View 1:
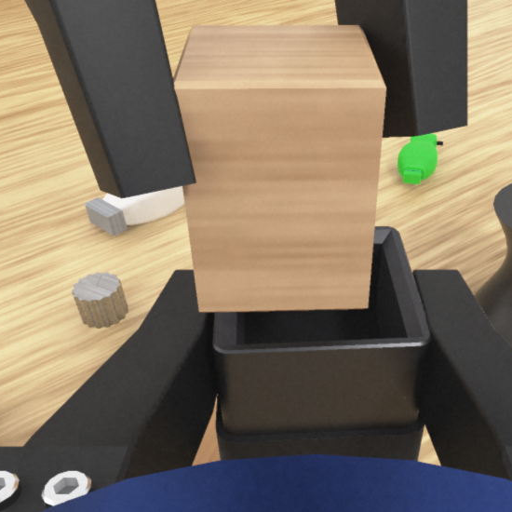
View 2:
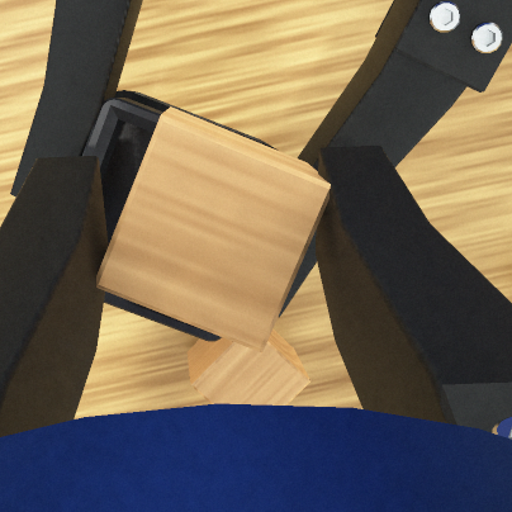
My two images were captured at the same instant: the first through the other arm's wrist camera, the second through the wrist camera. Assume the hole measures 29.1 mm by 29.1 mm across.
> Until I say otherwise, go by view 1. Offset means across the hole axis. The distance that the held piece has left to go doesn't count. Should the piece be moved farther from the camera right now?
Yes
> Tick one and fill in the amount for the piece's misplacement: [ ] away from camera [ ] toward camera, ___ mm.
Toward camera, 7.9 mm
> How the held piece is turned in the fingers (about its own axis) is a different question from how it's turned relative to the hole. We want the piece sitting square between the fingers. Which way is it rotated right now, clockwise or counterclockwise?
Right now it's rotated clockwise, by 24°.
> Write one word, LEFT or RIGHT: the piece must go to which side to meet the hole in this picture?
RIGHT
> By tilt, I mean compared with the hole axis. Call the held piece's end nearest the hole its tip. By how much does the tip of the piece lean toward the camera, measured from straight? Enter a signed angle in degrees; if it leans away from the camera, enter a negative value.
2°
